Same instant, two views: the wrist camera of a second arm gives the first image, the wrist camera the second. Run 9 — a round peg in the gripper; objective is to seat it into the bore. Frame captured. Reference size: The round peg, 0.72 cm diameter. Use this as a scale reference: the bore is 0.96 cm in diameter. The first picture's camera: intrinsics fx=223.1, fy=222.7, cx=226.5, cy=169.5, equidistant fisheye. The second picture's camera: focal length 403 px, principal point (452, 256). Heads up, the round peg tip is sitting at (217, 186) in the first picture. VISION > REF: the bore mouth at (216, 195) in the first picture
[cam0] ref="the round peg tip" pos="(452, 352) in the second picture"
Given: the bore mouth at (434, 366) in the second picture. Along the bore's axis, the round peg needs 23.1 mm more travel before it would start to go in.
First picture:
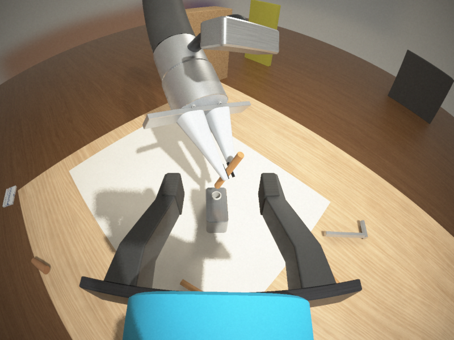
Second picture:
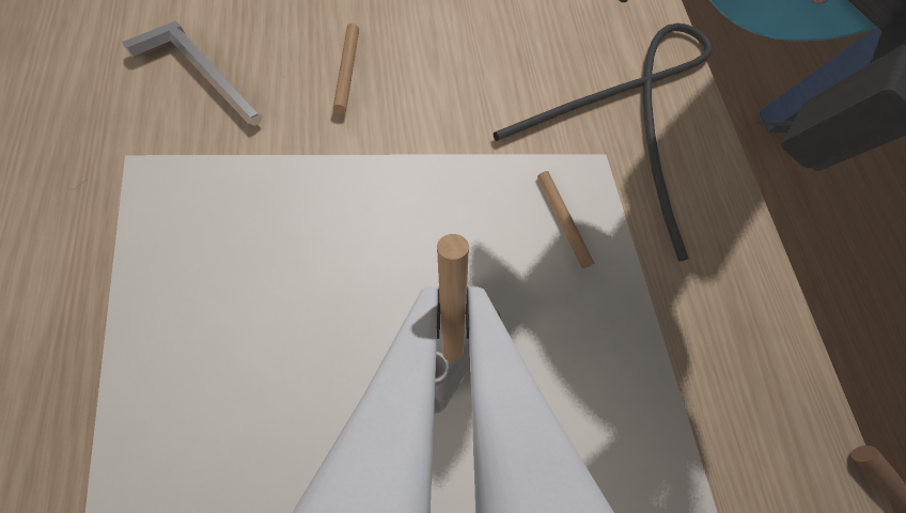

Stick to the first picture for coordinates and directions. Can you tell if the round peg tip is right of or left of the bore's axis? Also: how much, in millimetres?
0 mm
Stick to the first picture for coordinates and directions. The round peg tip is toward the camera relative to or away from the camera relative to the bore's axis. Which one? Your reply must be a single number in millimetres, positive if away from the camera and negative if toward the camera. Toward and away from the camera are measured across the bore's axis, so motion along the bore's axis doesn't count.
-4
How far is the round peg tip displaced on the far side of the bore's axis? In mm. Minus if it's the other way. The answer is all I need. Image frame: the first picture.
-4
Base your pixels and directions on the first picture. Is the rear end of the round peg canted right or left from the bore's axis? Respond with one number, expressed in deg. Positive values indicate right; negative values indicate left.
20
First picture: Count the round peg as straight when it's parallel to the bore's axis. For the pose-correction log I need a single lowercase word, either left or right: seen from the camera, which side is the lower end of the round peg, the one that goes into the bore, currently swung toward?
left
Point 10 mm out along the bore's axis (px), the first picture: (216, 190)
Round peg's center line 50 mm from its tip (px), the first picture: (236, 160)
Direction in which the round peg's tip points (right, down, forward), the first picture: [-0.40, 0.54, 0.74]
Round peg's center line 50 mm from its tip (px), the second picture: (452, 270)
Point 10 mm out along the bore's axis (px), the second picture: (439, 364)
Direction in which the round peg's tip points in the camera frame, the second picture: [0.00, 0.59, 0.81]
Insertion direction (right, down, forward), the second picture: [-0.23, 0.33, 0.91]
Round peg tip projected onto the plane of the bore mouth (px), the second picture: (439, 358)
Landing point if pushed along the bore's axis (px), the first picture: (216, 197)
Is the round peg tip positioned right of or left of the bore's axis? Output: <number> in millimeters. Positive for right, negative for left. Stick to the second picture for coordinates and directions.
2
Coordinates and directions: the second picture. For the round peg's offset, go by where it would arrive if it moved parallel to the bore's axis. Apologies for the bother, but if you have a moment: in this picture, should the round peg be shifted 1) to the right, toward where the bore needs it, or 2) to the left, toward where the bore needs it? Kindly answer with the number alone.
2
